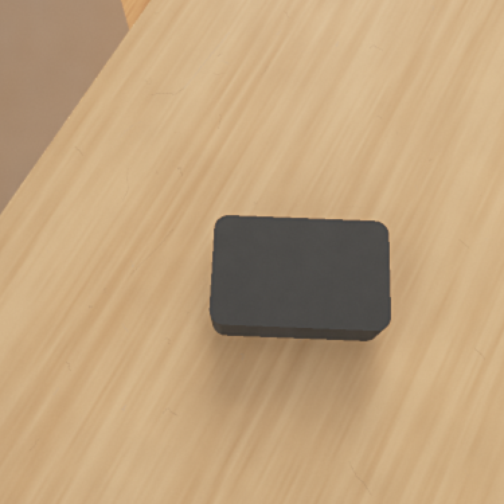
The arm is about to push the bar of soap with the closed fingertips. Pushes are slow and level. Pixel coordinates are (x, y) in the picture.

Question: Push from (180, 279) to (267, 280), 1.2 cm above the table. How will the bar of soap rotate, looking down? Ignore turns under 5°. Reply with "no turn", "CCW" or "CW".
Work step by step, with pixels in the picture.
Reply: In the picture, it goes mostly right.
The center of mass is at (298, 279).
The push's line passes through the center of mass.
Pushing right, through the center of mass, slides it with almost no turn.
Answer: no turn
